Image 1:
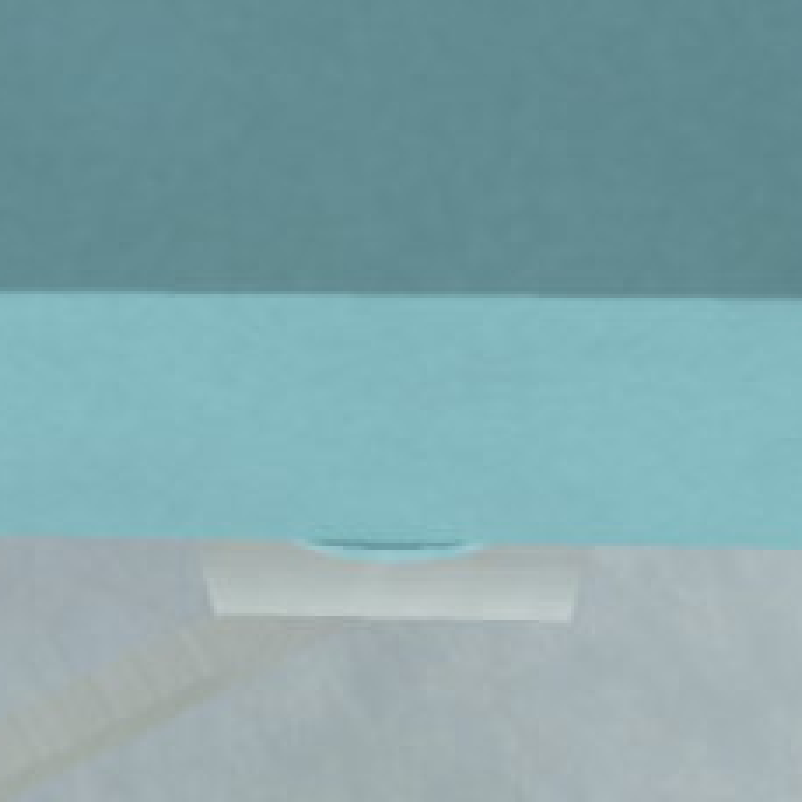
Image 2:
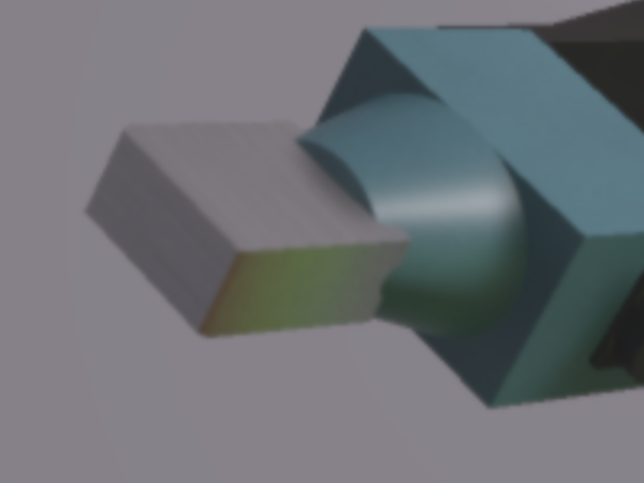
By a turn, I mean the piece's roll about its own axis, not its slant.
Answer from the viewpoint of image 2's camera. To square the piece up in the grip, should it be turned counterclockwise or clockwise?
Clockwise
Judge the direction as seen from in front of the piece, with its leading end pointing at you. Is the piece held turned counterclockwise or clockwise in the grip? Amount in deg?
Counterclockwise, 2°
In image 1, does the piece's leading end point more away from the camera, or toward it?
Away
